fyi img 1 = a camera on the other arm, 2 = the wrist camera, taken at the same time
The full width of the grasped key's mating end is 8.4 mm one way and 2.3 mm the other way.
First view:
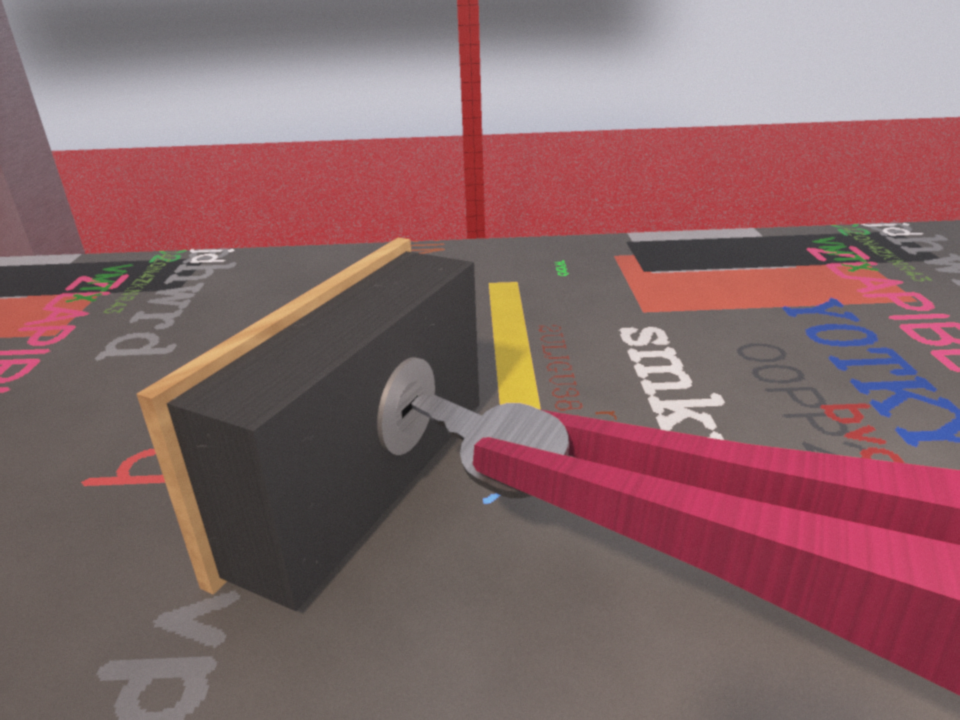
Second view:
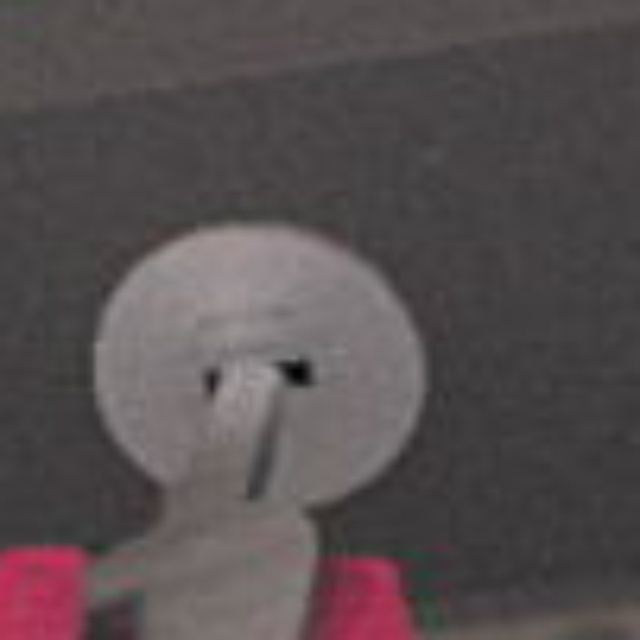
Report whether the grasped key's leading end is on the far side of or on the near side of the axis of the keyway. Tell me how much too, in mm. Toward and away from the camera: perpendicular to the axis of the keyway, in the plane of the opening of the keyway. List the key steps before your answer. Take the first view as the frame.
The first view: tip at (414, 403), keyway at (410, 406)
The second view: tip at (246, 371), keyway at (259, 378)
Let g be the gap along the axis, d the offset away from the first view's camera, and s the offset downward in the first view
s ≈ -1.3 mm
In the first view it looks 1.0 mm out along the axis: 0.88 g + 0.48 d = 1.0
In the second view it looks -1.1 mm across the axis (right is positive): 0.91 d - 0.41 s = -1.1
Solving: g = 2.1 mm, d = -1.8 mm
=> near side, 1.8 mm

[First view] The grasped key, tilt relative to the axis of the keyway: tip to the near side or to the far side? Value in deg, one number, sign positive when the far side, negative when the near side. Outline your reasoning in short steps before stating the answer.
Tip at (414, 403)
20 mm back along its center line: (474, 430)
If it were straight, that would be at (480, 420)
The difference has a component of 2.1 px to the near side
At about 1.48 px/mm, that's 2.1 / 1.48 = 1.4 mm
Its tail end leans asin(1.4 / 20) = 4° that way, so its tip points to the far side
=> 4

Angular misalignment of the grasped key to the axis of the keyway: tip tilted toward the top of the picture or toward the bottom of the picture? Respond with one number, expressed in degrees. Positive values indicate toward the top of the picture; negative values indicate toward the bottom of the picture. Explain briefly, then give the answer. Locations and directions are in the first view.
Tip at (414, 403)
20 mm back along its center line: (474, 430)
If it were straight, that would be at (480, 420)
The difference has a component of 11.0 px toward the bottom of the picture
At about 3.84 px/mm, that's 11.0 / 3.84 = 2.9 mm
Its tail end leans asin(2.9 / 20) = 8° that way, so its tip points toward the top of the picture
=> 8

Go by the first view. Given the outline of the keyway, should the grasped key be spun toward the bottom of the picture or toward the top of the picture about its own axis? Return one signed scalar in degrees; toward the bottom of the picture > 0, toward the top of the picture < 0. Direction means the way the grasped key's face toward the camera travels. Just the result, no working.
-19

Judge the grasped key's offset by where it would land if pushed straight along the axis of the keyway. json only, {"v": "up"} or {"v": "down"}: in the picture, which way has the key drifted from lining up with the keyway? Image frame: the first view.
{"v": "up"}

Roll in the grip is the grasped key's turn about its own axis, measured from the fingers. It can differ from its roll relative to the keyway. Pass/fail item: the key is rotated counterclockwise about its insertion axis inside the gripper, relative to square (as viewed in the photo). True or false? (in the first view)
True

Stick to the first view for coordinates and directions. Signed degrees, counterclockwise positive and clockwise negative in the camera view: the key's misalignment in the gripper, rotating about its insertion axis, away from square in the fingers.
31°

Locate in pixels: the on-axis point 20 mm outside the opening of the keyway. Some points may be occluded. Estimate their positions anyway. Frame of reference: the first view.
(474, 423)

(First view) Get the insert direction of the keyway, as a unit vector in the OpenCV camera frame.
[-0.89, -0.20, 0.40]

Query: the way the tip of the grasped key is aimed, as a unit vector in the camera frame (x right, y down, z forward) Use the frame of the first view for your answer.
[-0.82, -0.32, 0.47]

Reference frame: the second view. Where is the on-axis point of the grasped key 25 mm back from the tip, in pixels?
(187, 579)

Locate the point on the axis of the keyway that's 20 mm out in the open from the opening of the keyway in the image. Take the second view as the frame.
(248, 521)

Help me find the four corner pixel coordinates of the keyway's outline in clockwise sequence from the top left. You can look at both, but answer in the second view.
(203, 371), (309, 357), (314, 385), (210, 398)

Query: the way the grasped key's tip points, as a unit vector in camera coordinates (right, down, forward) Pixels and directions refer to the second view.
[0.13, -0.65, 0.75]

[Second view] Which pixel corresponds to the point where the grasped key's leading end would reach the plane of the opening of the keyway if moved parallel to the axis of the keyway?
(247, 357)

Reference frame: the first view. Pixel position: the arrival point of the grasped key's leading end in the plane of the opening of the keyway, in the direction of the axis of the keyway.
(408, 401)
